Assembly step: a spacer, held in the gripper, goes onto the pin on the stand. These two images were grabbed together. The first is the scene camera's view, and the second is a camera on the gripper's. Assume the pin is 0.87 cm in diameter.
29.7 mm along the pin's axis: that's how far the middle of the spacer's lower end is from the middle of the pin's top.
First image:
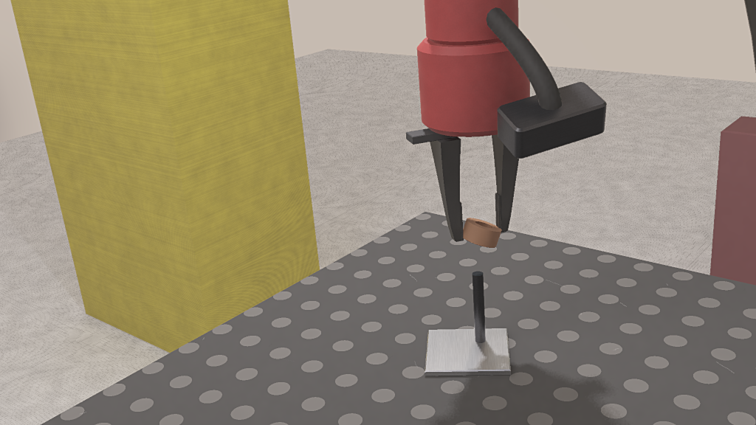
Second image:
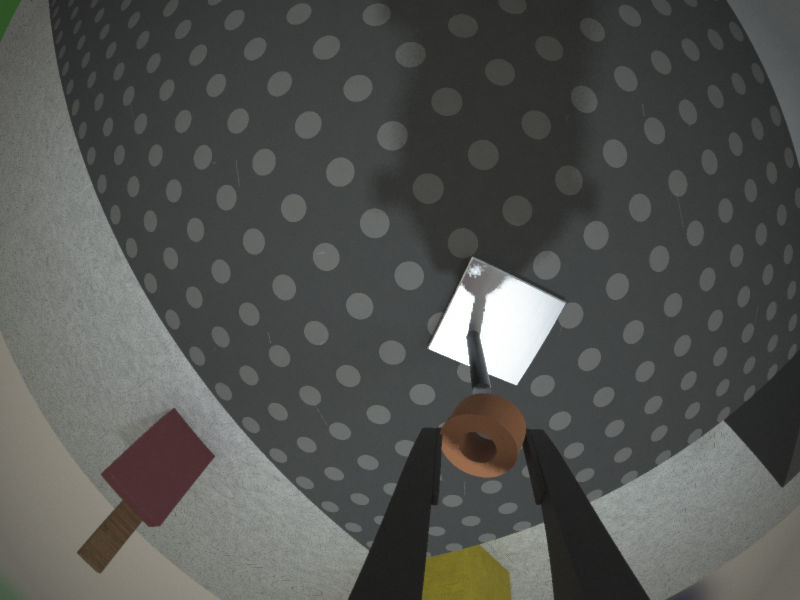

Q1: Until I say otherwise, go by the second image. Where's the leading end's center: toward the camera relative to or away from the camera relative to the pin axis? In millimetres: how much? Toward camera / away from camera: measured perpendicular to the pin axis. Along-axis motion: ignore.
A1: Toward, 3.9 mm

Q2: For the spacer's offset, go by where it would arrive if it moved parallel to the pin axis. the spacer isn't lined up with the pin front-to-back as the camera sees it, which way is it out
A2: forward, toward the camera
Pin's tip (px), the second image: (481, 391)
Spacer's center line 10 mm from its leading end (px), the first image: (482, 228)
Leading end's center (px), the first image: (478, 240)

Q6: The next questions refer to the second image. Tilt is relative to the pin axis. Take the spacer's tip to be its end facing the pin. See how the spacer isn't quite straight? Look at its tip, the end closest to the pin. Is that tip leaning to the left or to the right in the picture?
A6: Right

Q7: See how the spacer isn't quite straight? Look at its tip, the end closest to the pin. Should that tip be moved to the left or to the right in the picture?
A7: Left
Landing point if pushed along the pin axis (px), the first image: (479, 275)
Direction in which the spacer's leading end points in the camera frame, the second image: [0.50, -0.28, 0.82]
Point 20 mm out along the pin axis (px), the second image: (485, 418)
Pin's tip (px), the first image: (477, 273)
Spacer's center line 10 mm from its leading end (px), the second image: (480, 441)
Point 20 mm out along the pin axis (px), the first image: (476, 250)
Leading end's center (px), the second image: (489, 425)
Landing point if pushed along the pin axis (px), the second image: (482, 383)

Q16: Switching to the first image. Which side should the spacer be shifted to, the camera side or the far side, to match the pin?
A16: The far side, 3.7 mm.

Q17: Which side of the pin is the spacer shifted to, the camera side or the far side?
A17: The camera side, 3.7 mm.
